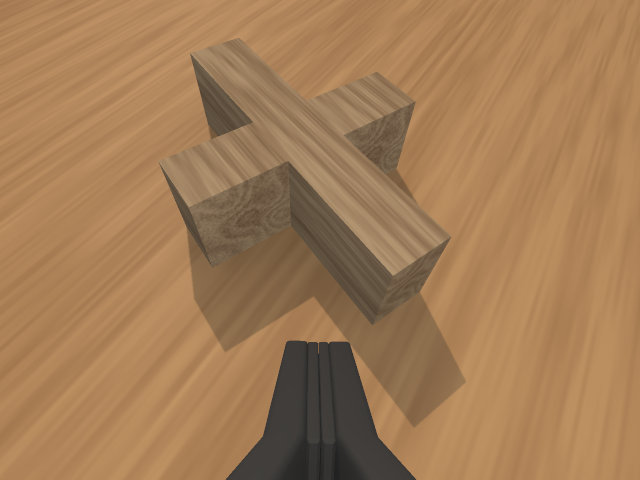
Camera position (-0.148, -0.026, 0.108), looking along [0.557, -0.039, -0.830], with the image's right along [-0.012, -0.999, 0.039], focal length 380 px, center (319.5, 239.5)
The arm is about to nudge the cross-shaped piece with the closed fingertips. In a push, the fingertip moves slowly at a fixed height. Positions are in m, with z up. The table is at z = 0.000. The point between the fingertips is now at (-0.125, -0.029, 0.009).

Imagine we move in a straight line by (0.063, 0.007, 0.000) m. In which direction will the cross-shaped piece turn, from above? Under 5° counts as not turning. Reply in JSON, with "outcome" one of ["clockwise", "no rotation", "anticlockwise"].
{"outcome": "no rotation"}

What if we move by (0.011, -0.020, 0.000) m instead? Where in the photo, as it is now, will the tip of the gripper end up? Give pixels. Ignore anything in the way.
(392, 340)

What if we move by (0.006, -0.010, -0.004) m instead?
(354, 364)

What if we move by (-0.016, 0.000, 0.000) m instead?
(317, 457)
